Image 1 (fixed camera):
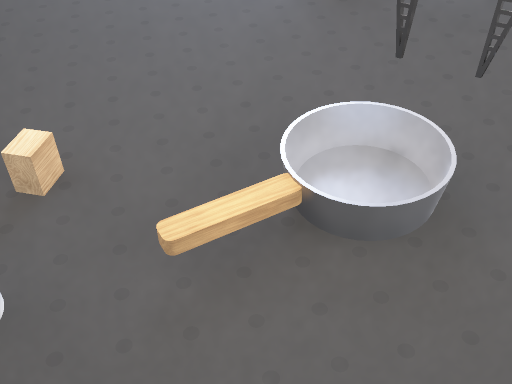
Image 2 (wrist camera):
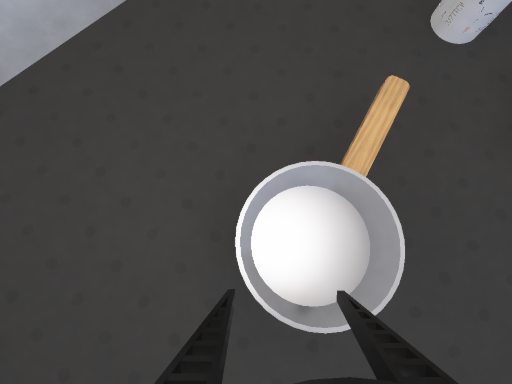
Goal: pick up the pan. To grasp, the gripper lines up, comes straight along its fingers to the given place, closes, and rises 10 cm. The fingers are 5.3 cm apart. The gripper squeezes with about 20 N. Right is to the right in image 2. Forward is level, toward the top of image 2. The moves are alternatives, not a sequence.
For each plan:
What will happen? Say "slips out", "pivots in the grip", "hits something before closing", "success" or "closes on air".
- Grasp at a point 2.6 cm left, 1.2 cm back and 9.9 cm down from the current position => hits something before closing
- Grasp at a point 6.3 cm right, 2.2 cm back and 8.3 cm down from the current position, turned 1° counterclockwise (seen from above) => hits something before closing
